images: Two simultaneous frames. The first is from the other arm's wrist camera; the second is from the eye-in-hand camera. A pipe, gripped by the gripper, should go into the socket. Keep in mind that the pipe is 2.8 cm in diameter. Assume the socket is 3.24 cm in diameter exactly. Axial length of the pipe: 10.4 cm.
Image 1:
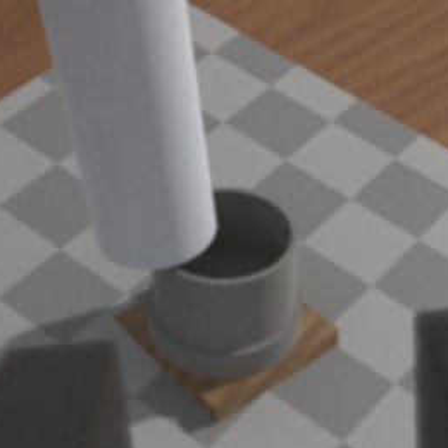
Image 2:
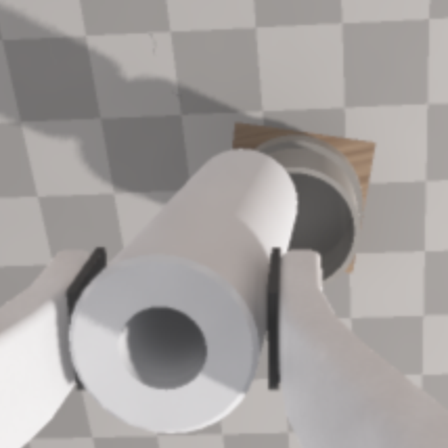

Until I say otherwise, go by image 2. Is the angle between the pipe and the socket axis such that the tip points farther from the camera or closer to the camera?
Farther

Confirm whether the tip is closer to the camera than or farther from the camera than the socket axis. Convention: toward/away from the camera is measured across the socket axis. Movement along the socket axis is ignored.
Closer

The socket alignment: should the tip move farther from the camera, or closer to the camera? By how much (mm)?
Farther, 7.1 mm

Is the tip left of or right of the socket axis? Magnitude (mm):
Left, 14.4 mm

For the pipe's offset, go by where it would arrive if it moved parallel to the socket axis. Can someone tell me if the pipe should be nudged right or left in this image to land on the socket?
It should be nudged right.

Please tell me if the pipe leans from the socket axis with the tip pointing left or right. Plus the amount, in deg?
Right, 3°

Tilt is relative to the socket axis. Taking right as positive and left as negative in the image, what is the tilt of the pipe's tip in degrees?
3°
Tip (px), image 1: (156, 230)
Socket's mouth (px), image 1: (223, 233)
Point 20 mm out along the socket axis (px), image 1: (222, 162)
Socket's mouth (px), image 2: (294, 231)
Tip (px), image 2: (243, 203)
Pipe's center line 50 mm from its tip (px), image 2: (215, 253)
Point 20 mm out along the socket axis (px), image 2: (292, 257)
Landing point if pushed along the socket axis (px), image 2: (244, 198)
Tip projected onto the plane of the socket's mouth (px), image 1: (157, 244)
